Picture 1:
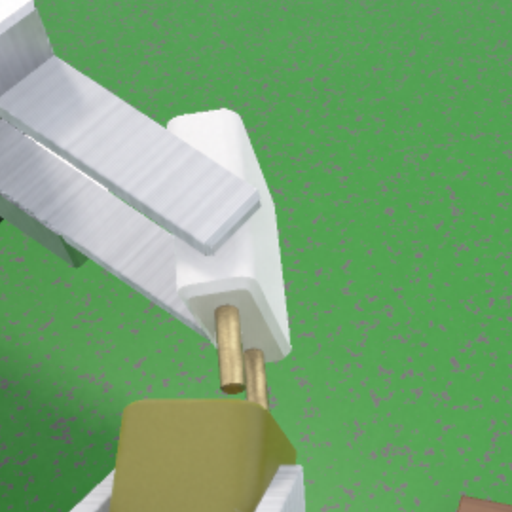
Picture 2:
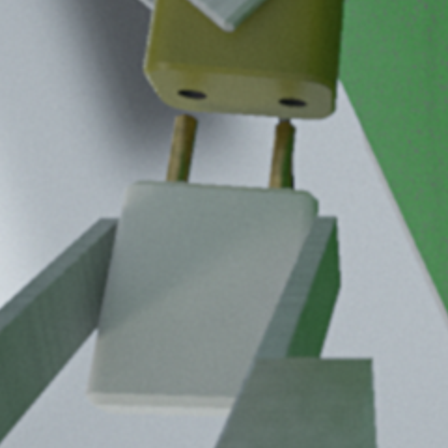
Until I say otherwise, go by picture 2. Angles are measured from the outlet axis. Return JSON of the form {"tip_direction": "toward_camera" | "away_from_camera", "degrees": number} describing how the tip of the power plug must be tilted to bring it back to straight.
{"tip_direction": "toward_camera", "degrees": 9.8}
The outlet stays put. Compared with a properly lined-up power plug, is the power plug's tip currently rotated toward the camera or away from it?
The tip is rotated 9.8° away from the camera.
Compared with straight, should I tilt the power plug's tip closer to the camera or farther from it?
Closer to the camera.
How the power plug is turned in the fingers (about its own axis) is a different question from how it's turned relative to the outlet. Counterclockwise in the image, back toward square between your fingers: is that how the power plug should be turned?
Yes
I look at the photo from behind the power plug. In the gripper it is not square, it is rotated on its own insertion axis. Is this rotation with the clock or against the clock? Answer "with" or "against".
with
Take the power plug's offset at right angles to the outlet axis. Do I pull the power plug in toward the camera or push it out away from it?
Pull it in toward the camera, 5 mm.
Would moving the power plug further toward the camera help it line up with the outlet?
Yes
